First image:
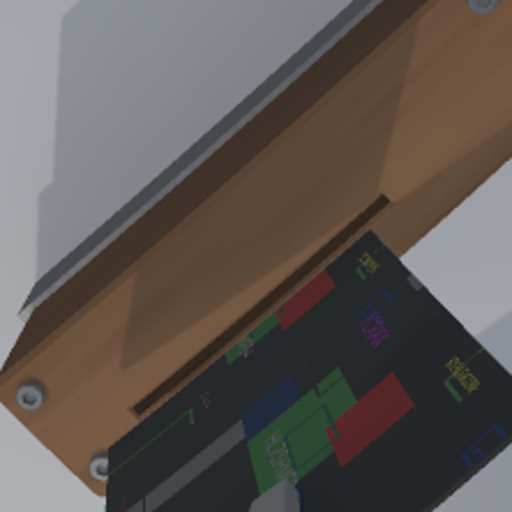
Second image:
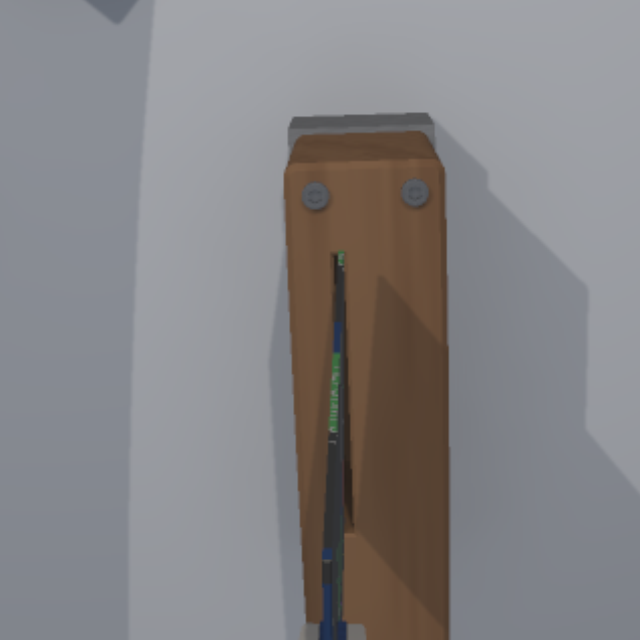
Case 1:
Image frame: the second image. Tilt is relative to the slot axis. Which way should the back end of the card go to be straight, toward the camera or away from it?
Toward the camera, by 6°.
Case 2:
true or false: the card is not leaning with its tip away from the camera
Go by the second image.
true
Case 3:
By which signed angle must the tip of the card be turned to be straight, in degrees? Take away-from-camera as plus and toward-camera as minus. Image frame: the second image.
+6°
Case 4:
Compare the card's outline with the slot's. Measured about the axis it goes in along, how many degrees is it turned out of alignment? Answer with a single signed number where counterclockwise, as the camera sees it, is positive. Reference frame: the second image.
-2 degrees
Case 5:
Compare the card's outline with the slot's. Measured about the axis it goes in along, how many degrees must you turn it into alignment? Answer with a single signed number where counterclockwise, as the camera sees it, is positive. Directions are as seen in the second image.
+2 degrees
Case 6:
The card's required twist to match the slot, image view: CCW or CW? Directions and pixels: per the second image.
CCW
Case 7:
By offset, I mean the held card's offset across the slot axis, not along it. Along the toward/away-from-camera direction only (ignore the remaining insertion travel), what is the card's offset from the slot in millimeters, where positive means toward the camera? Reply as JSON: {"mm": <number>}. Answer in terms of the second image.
{"mm": 4.2}
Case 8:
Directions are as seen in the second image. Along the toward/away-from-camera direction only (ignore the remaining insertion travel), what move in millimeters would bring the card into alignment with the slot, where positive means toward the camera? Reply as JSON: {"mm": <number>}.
{"mm": -4.2}
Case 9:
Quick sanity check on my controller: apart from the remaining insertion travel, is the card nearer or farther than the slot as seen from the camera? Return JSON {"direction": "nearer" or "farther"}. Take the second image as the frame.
{"direction": "nearer"}
